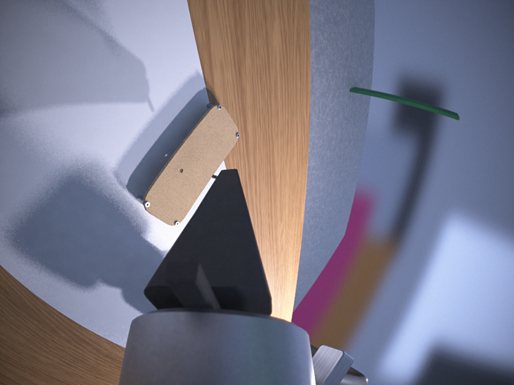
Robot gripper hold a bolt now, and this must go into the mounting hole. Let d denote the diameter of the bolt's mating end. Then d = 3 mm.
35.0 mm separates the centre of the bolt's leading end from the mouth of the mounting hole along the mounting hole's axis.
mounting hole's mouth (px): (181, 170)
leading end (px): (213, 176)
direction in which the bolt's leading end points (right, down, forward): [-0.77, -0.25, 0.58]
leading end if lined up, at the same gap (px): (208, 183)
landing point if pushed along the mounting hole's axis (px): (185, 165)

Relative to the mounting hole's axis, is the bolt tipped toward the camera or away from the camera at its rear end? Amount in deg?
Hard to tell from this view: probably between 75.0° toward and 12.0° away. I'd look again from closer, or from another side.

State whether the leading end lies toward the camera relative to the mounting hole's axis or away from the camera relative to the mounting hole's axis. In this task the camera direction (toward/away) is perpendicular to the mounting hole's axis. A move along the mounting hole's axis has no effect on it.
away

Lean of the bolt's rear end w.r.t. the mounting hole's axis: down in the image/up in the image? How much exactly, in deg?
Can't tell exactly from this view: probably between 26.0° up and 41.0° down. A closer look or another angle would help.
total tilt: 4.9°
